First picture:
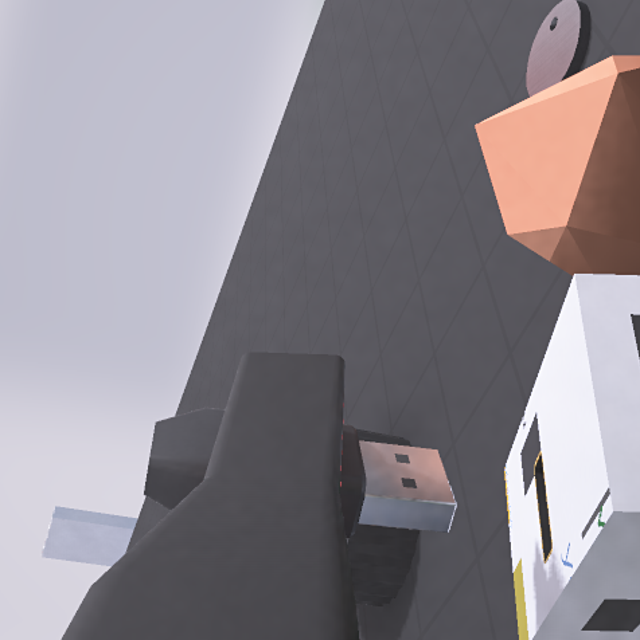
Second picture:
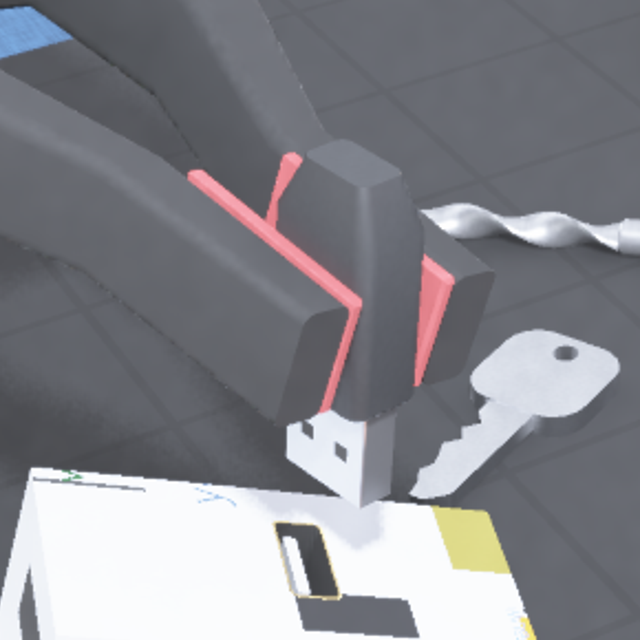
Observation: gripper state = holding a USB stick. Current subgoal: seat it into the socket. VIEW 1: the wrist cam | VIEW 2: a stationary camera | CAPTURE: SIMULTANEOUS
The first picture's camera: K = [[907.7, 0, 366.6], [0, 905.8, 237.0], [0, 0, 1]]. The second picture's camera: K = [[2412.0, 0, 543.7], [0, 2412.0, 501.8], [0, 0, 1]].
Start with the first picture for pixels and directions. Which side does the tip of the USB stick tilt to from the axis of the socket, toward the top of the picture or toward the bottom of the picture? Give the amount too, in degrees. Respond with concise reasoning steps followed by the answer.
Tip at (443, 489)
30 mm back along its center line: (213, 464)
If it were straight, that would be at (213, 483)
The difference has a component of 18.6 px toward the top of the picture
At about 8.14 px/mm, that's 18.6 / 8.14 = 2.3 mm
Its back end leans asin(2.3 / 30) = 4° that way, so its tip points toward the bottom of the picture
Answer: 4 degrees down
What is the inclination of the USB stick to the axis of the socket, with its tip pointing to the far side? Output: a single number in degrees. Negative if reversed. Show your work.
If it were straight, the USB stick would be seen about 84° from end-on
It's seen about 72° from end-on
Its back end leans 84 - 72 = 12° to the near side, so its tip points to the far side
Answer: 12
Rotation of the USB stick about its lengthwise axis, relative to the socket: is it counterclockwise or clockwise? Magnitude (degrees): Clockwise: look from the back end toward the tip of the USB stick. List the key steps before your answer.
Across its tip, its midline runs from (439, 504) to (447, 475)
Matched to the socket, that would run from (438, 496) to (449, 482)
So it's rolled about 31° counterclockwise
Answer: 31 degrees counterclockwise
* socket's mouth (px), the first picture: (543, 506)
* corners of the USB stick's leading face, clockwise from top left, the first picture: (438, 448), (457, 504), (449, 534), (431, 476)
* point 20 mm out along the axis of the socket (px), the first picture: (388, 502)
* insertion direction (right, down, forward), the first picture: [1.00, 0.03, 0.02]
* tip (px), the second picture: (337, 476)
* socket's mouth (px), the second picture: (306, 559)
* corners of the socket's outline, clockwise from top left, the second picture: (273, 521), (319, 526), (340, 598), (293, 594)
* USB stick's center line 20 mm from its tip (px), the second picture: (345, 317)
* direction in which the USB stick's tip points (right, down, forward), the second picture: [-0.09, 0.80, 0.60]
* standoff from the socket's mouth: 12.8 mm
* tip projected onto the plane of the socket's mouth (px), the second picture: (308, 570)
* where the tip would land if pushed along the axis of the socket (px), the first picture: (541, 492)
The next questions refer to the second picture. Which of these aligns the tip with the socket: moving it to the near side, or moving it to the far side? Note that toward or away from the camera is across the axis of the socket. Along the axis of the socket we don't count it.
far side
